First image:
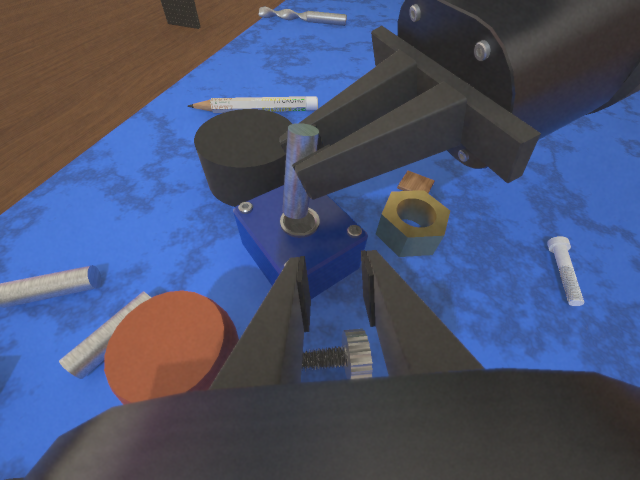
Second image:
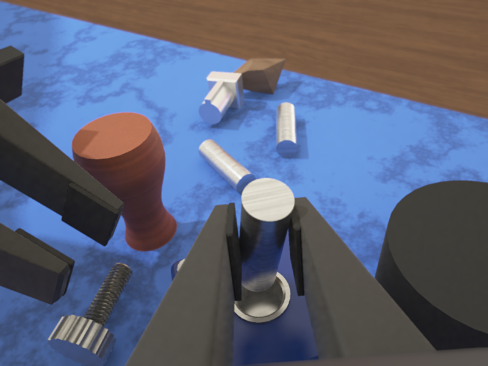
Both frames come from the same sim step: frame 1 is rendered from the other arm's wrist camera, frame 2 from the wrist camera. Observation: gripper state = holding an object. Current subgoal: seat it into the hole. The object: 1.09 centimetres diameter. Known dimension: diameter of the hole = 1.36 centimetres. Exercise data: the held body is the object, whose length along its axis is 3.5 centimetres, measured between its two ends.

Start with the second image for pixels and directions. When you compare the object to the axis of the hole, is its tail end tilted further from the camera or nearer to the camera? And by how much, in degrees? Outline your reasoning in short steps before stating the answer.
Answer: Bottom at (256, 273)
30 mm back along its center line: (265, 213)
If it were straight, that would be at (246, 196)
The difference has a component of 16.4 px nearer to the camera
At about 3.27 px/mm, that's 16.4 / 3.27 = 5.0 mm
Its tail end leans asin(5.0 / 30) = 10° that way, so its bottom points further from the camera
=> 10 degrees nearer
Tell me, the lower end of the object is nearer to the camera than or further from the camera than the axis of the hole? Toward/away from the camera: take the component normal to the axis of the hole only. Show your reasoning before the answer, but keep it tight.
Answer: The second image: bottom at (256, 273), hole at (259, 293)
The first image: bottom at (295, 210), hole at (299, 220)
Let g be the gap along the axis, d the offset away from the second image's camera, and s the offset to the right in the second image
s ≈ 0.0 mm
In the second image it looks 5.4 mm out along the axis: 0.52 g + 0.86 d = 5.4
In the first image it looks 4.0 mm out along the axis: 0.66 g - 0.28 d + 0.7 s = 4.0
Solving: g = 6.9 mm, d = 2.1 mm
=> further
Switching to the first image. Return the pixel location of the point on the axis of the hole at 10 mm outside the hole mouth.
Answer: (299, 204)
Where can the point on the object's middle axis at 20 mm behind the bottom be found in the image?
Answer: (299, 169)
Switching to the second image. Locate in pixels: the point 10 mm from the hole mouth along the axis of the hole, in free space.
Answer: (256, 273)
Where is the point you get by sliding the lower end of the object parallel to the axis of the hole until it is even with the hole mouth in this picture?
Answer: (258, 286)
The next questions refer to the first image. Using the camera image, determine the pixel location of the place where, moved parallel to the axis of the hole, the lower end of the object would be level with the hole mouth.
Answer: (295, 221)
